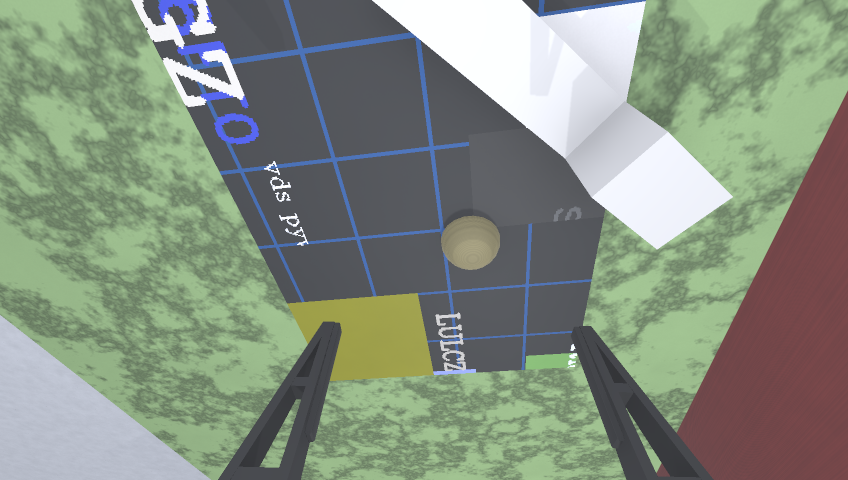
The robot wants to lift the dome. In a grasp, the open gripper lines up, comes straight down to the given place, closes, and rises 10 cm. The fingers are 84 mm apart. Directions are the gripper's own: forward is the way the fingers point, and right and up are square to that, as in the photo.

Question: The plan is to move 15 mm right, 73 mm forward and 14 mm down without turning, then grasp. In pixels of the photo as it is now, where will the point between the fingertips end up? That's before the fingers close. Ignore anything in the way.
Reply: [474, 239]

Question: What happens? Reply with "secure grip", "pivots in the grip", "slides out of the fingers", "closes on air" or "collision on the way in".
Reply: slides out of the fingers
